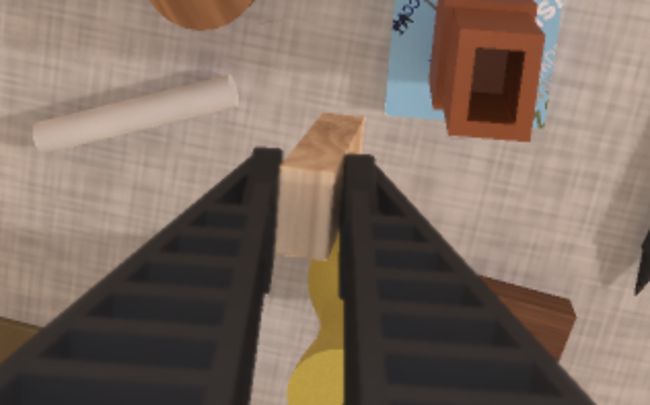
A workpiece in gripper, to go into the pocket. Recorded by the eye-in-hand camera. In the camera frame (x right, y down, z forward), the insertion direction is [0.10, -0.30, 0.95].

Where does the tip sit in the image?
[341, 148]
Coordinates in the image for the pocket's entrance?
[495, 86]
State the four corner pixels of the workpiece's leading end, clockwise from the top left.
[323, 112], [365, 116], [358, 184], [317, 180]
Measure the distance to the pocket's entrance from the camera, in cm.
21.6 cm
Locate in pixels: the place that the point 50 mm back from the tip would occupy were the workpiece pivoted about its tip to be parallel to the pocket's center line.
[327, 242]
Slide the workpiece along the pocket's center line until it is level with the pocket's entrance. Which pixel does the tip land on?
[342, 136]
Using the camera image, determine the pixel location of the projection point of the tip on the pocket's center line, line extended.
[500, 97]
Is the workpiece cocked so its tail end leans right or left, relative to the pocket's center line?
left
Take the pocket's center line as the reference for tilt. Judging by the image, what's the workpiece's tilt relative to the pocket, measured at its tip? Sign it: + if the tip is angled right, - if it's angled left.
3°
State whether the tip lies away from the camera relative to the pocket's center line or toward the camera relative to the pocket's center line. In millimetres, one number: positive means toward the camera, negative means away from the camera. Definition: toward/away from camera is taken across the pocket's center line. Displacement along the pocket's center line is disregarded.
-8.0
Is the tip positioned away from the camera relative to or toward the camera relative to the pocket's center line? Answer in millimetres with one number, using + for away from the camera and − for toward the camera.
8.0
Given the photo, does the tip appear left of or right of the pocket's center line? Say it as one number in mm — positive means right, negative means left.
-35.0
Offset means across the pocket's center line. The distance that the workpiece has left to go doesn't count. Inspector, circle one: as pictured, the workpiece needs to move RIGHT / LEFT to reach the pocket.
Right
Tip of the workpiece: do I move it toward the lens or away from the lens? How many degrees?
Toward the lens, 7°
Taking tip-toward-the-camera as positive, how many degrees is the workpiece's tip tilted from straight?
-7 degrees
